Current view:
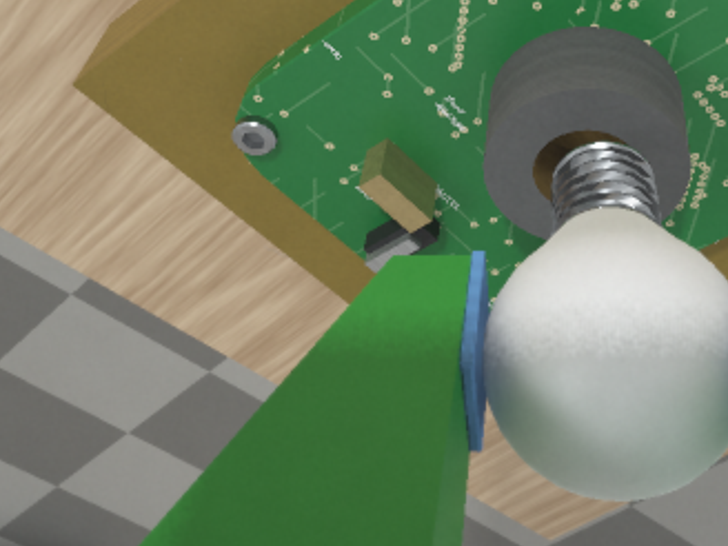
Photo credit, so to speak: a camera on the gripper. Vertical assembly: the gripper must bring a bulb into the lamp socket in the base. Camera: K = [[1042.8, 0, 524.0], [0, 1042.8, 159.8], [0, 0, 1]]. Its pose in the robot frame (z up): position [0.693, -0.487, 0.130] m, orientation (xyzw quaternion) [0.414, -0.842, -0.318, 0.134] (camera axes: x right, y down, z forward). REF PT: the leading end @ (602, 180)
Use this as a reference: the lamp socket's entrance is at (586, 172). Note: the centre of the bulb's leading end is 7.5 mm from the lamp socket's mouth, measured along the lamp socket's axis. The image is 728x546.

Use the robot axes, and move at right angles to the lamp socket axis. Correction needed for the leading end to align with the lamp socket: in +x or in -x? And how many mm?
3.2 mm -x
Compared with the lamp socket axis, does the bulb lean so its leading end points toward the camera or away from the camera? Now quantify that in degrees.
3° away
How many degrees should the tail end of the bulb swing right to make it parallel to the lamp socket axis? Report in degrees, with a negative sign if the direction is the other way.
-2
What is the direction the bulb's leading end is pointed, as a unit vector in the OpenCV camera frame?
[0.01, -0.60, 0.80]
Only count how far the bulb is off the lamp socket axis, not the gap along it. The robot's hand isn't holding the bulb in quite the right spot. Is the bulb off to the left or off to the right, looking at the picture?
It's off to the right.
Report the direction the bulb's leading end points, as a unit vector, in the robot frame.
[-0.03, 0.06, -1.00]
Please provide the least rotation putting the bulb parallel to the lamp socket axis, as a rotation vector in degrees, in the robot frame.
[-3, -2, 0]
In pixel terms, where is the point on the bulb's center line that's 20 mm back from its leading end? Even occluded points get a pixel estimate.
(612, 306)
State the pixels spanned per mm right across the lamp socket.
8.2
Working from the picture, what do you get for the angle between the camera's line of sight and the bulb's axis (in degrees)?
38
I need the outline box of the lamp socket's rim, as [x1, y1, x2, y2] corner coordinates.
[532, 130, 640, 211]
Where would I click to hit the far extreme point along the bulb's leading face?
(603, 219)
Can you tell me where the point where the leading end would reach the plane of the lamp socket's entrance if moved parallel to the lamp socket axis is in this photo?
(601, 139)
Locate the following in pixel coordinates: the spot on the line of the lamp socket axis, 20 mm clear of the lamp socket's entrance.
(588, 294)
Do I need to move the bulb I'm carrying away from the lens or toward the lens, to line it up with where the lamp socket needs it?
I need to move it away from the lens.
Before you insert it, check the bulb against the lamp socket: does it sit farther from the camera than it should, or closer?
Closer
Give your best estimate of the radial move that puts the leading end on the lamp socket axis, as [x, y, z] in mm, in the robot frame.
[-3.2, 4.5, 0.0]
